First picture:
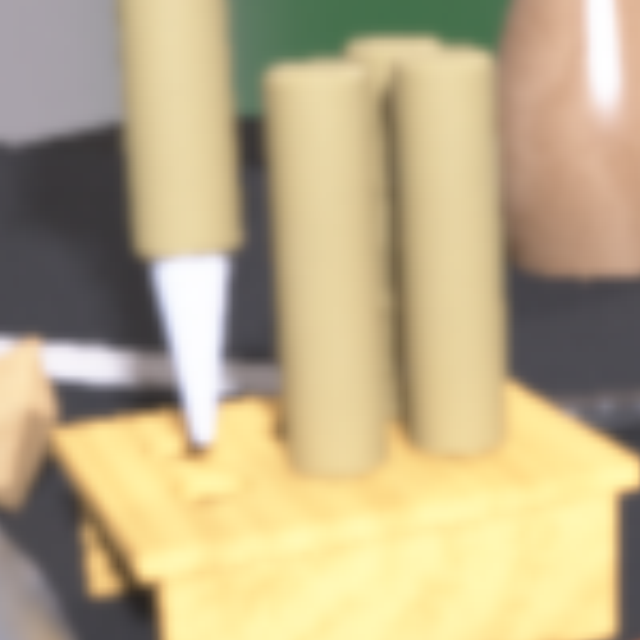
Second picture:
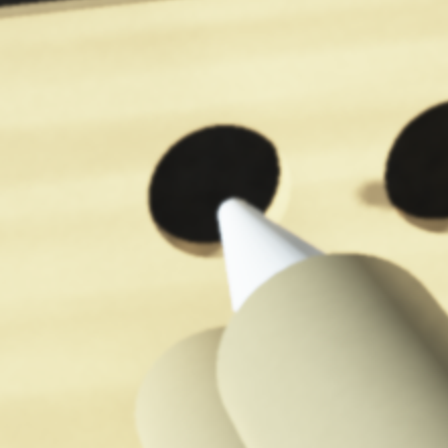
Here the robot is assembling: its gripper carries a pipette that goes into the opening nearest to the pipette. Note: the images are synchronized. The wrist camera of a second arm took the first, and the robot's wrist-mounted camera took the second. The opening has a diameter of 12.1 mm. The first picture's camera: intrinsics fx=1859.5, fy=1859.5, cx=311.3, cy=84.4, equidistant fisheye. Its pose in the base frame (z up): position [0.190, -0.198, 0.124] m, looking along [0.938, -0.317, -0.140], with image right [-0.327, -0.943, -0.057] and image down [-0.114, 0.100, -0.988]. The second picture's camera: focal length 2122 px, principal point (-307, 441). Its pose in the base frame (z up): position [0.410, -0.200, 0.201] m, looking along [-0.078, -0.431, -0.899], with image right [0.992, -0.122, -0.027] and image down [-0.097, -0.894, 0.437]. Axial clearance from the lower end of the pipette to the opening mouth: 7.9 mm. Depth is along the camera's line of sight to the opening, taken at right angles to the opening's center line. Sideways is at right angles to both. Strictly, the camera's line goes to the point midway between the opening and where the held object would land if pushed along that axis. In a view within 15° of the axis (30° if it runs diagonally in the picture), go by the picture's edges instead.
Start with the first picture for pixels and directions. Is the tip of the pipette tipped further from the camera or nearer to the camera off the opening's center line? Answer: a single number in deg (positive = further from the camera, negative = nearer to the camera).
-1

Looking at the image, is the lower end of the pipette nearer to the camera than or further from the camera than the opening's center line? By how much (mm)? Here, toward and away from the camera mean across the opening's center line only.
nearer, 0.5 mm

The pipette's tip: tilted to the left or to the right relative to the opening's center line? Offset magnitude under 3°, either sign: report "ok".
ok
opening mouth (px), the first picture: (213, 487)
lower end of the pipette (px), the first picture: (203, 438)
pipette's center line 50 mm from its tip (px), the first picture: (177, 101)
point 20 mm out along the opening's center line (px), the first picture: (203, 358)
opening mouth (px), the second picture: (218, 192)
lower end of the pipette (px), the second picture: (234, 213)
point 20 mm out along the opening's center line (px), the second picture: (269, 278)
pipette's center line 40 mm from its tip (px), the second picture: (375, 425)
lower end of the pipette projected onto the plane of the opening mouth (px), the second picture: (215, 181)
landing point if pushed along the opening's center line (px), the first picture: (207, 488)
